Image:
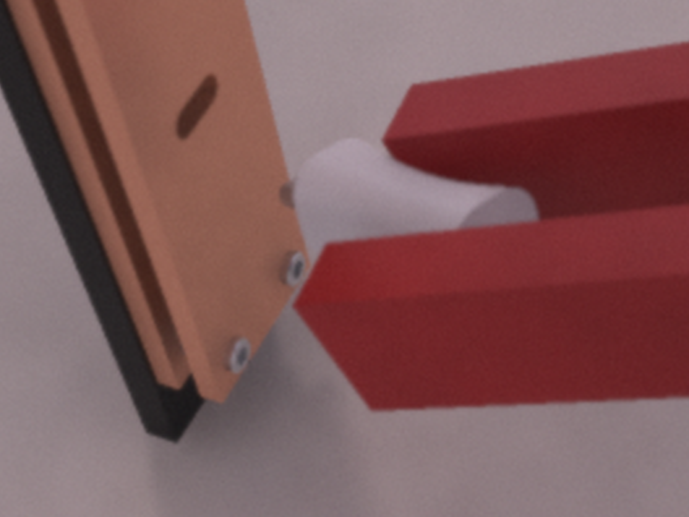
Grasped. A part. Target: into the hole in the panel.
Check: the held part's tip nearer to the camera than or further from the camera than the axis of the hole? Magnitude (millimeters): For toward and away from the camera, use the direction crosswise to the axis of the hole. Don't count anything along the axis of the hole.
10.3 mm further
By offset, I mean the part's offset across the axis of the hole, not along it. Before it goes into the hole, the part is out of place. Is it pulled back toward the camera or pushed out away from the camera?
Pushed out
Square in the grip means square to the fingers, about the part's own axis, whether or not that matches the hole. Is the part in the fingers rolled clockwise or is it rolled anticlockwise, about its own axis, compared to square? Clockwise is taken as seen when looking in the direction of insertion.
Clockwise
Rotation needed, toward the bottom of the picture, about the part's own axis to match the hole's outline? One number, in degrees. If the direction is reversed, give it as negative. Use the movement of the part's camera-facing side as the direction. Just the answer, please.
14
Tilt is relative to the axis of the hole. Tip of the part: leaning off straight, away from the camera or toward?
Away
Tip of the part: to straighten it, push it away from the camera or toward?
Toward
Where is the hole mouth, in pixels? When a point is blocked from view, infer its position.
[197, 106]
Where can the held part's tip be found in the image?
[304, 184]
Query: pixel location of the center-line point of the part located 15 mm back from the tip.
[379, 209]
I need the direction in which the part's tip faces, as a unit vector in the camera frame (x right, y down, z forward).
[-0.75, -0.35, 0.56]
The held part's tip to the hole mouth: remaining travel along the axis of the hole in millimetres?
12.1 mm
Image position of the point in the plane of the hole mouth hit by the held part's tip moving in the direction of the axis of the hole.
[224, 160]
